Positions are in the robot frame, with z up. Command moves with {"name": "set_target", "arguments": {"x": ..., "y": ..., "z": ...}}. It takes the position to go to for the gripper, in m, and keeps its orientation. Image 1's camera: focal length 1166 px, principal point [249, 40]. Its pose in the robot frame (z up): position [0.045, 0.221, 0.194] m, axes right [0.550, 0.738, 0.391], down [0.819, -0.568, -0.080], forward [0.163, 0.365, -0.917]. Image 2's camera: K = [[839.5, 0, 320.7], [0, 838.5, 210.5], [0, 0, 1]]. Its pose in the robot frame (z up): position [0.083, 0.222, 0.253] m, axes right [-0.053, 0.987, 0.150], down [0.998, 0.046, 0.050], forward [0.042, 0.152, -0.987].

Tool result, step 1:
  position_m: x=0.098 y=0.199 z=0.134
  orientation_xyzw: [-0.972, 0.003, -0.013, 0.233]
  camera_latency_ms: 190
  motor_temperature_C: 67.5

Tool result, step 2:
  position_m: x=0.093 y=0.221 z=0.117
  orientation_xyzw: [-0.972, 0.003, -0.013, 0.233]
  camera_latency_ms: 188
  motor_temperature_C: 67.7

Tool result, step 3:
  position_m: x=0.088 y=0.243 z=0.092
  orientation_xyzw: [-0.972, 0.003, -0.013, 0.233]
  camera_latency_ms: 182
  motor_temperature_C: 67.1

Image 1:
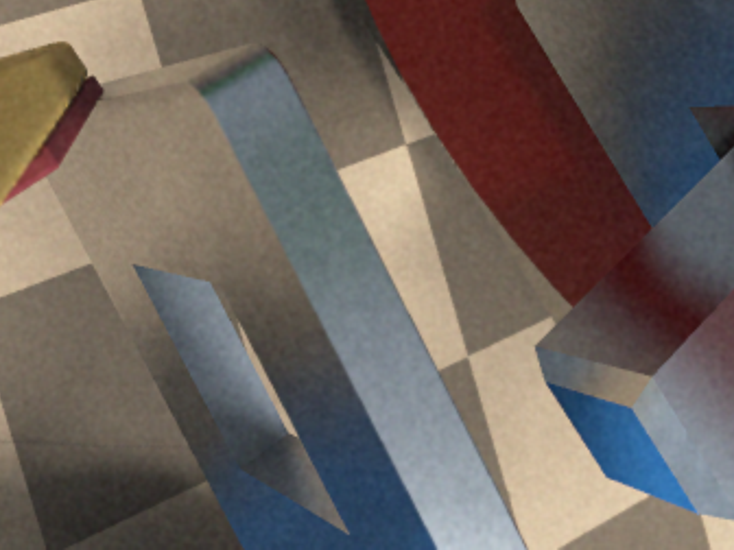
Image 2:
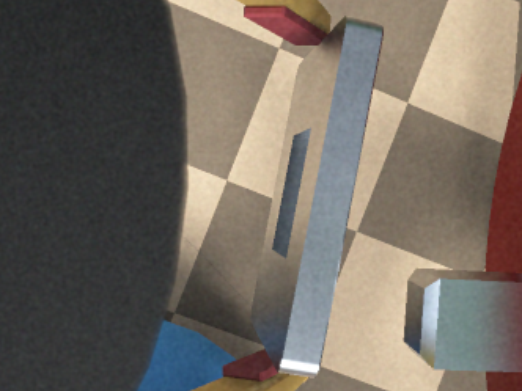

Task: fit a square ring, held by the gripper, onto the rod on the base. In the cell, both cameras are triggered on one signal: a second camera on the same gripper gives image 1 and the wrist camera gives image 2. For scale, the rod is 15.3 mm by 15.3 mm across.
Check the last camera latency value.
182 ms

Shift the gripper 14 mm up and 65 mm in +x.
{"name": "set_target", "arguments": {"x": 0.153, "y": 0.243, "z": 0.106}}
